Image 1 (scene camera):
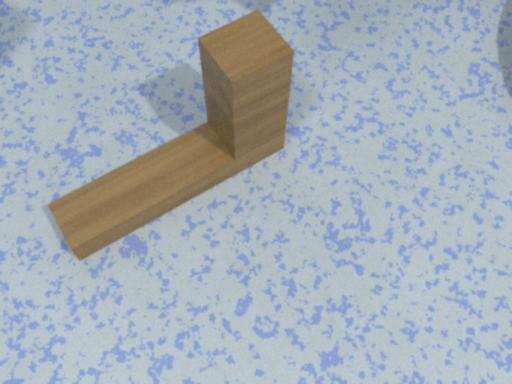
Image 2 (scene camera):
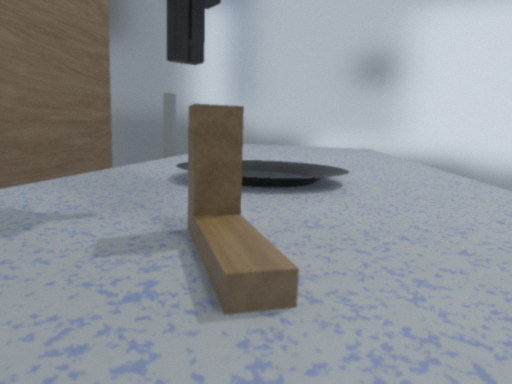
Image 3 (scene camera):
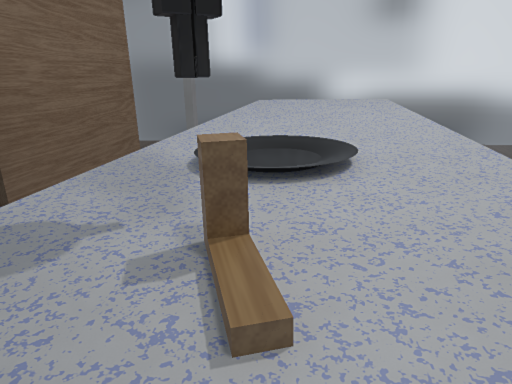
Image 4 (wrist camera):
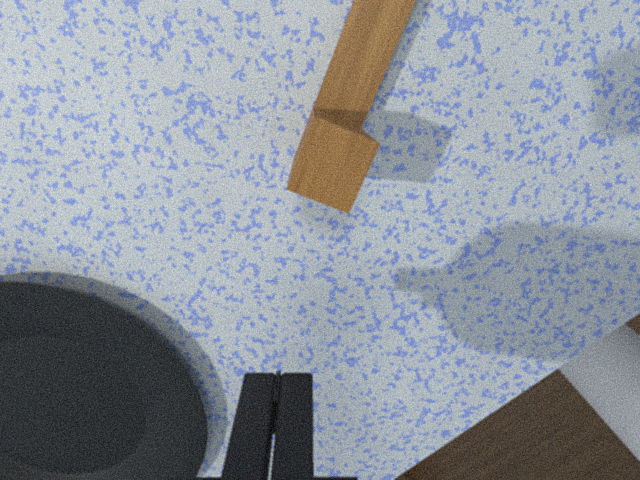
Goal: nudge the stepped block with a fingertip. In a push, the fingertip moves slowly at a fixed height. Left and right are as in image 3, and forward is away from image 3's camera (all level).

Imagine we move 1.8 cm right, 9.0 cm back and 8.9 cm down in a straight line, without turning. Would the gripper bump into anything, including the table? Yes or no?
Yes
